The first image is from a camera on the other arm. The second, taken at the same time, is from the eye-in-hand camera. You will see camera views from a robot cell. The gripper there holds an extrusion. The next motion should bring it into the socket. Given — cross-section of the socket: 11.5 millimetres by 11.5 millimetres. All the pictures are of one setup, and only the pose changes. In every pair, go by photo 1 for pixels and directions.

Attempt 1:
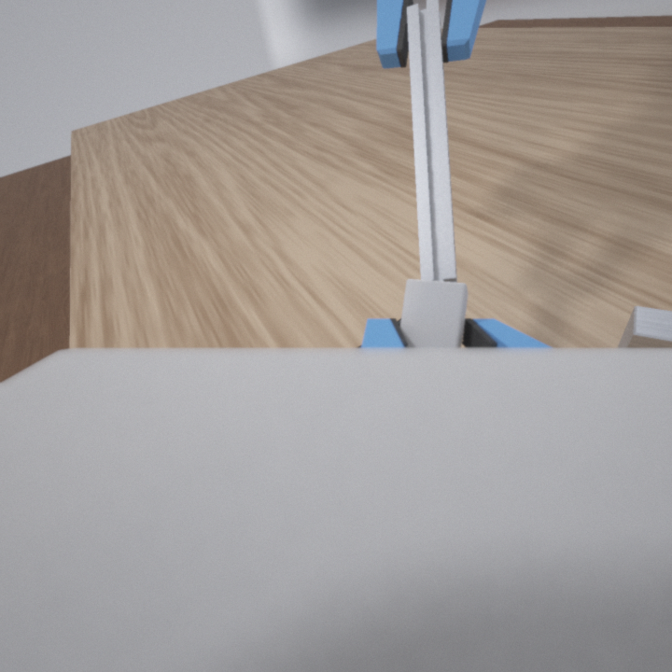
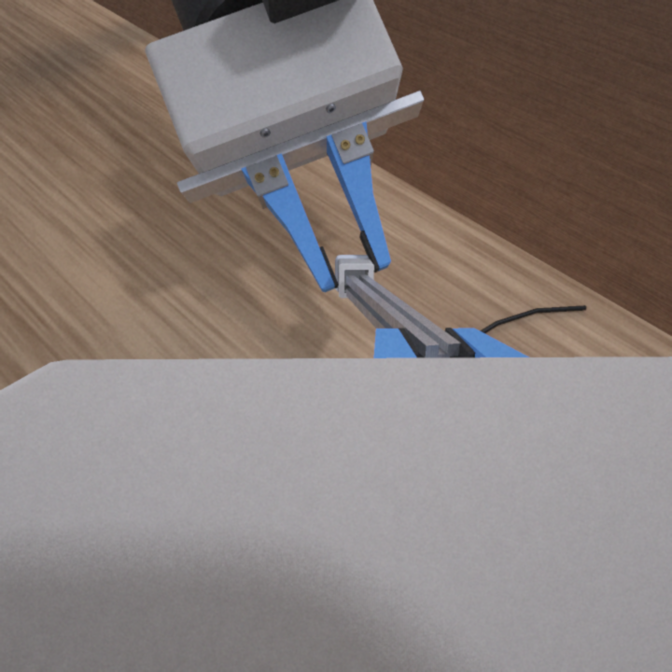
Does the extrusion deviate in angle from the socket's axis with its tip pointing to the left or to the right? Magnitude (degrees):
11 degrees right
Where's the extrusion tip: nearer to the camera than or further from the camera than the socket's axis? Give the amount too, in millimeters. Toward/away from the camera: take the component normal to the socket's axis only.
1.7 mm further
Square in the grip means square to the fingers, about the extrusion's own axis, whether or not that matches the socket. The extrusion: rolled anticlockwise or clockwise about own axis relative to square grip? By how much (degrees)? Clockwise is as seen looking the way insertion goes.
0 degrees
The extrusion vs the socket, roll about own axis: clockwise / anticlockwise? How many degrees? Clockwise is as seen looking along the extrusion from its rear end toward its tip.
0 degrees
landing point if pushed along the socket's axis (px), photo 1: (439, 287)
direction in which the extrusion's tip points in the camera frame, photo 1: [0.02, 0.99, -0.13]

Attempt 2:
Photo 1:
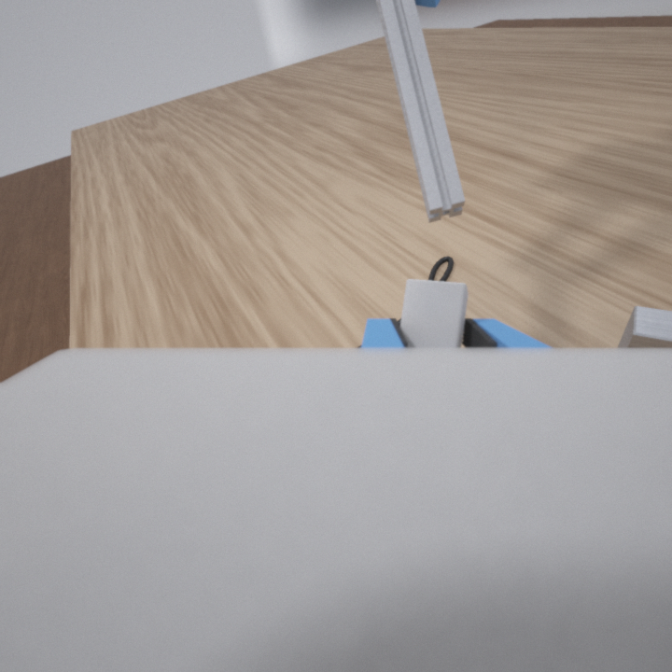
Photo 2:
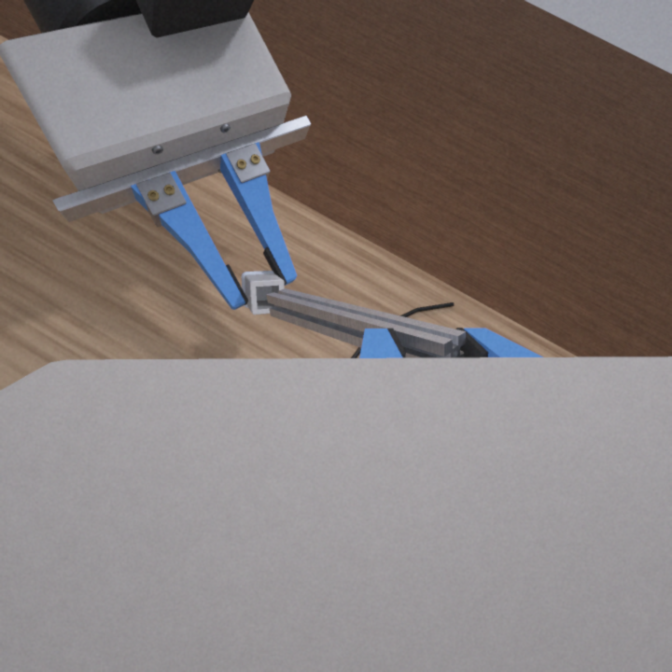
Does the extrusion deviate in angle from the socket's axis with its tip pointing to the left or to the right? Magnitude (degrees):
20 degrees right
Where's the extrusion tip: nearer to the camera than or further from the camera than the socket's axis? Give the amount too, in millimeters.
2.1 mm nearer
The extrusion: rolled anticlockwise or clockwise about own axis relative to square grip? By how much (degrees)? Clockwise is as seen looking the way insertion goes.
9 degrees anticlockwise
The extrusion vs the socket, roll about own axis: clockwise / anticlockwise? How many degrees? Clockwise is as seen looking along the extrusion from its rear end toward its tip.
9 degrees anticlockwise
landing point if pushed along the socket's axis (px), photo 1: (436, 284)
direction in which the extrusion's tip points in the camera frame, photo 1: [0.19, 0.97, -0.14]
